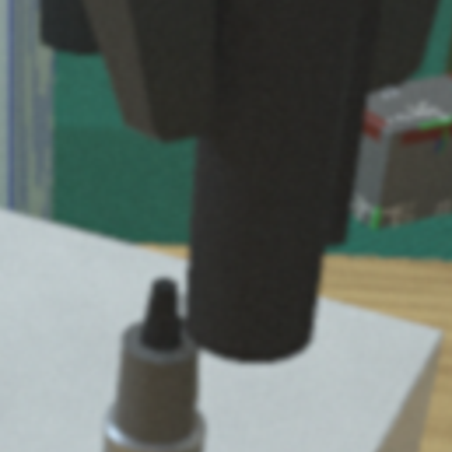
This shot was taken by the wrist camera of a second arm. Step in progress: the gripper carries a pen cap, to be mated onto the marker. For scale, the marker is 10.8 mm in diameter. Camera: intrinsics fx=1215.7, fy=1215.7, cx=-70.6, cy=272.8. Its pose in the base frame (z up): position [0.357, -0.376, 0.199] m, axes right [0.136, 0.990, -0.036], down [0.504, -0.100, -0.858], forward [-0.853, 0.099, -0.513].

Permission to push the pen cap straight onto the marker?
Not yet. Shift the pen cap 0.97 cm to the left and 0.86 cm further from the camera. Then push it straight on.
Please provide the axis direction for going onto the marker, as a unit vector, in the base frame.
[0.00, 0.00, -1.00]
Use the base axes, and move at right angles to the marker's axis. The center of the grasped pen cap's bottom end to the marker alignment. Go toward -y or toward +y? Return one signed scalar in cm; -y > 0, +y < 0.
0.59
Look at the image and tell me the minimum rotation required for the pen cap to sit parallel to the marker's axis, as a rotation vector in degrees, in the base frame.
[-1, 0, 0]
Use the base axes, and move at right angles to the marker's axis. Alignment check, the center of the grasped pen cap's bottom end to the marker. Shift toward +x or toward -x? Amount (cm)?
1.15 cm -x
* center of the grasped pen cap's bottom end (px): [247, 329]
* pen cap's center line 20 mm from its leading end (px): [264, 169]
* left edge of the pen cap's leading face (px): [182, 323]
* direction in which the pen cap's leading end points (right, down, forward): [0.05, 0.85, 0.52]
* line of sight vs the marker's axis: 59°
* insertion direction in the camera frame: [0.04, 0.86, 0.51]
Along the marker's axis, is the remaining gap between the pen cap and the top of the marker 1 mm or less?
yes
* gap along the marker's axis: 0.03 cm
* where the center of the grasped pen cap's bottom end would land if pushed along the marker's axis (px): [247, 331]
